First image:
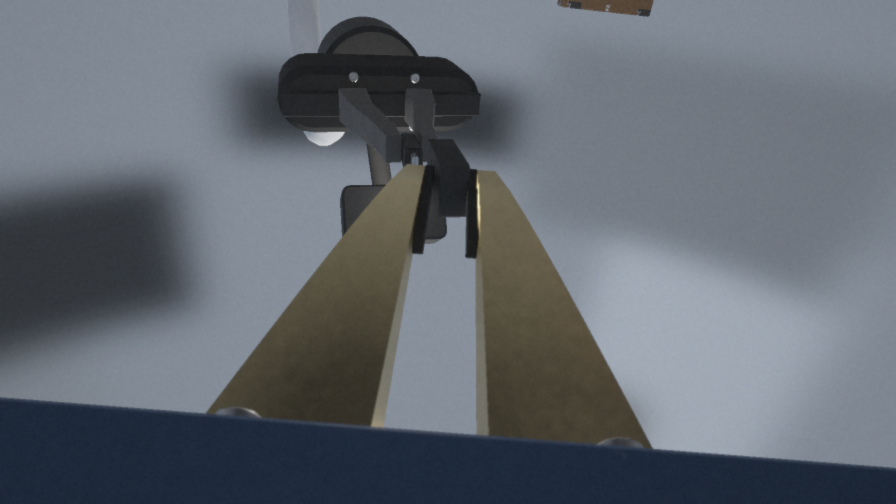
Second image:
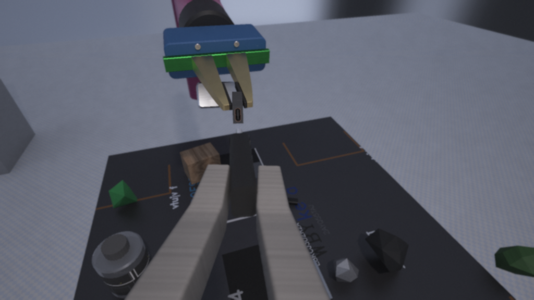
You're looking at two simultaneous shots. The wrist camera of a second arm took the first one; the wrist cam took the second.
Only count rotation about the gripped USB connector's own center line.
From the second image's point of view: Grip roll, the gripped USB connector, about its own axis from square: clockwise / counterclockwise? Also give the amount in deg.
0 deg
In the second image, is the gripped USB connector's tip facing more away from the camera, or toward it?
away
